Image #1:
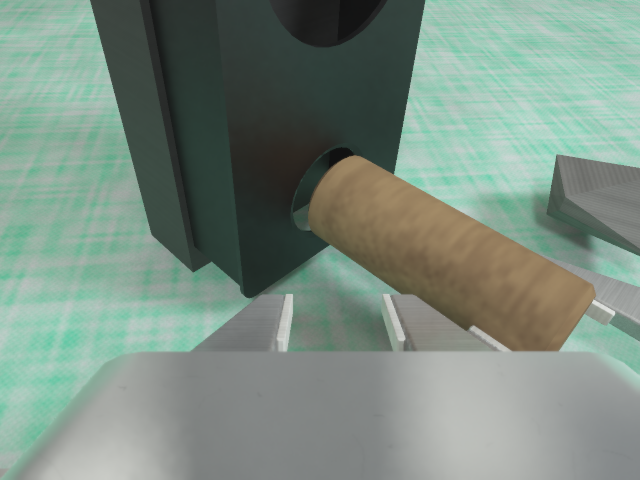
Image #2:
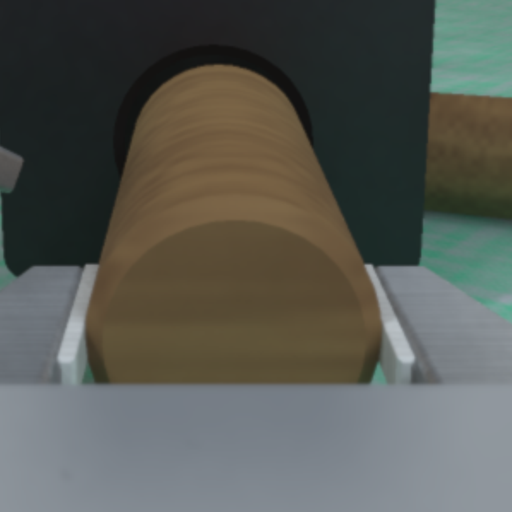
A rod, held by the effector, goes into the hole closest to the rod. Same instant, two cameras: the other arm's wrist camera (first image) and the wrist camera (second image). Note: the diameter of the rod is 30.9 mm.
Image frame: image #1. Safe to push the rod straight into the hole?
Yes. It's lined up and straight, so guide it straight in.
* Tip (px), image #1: (335, 194)
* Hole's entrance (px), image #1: (329, 192)
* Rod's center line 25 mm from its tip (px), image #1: (392, 229)
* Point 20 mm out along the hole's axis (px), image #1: (373, 219)
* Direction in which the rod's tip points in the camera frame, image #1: [-0.72, -0.50, 0.49]
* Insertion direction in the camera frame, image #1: [-0.72, -0.50, 0.49]
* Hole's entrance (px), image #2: (213, 143)
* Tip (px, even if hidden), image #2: (218, 146)
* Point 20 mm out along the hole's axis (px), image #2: (214, 172)
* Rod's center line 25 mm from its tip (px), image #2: (221, 185)
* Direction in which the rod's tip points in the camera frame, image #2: [0.00, -0.24, 0.97]
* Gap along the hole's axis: 2 mm
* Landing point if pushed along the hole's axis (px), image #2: (217, 143)
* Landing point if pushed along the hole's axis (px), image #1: (330, 191)

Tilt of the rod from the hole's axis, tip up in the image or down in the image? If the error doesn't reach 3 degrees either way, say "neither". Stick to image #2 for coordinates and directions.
neither
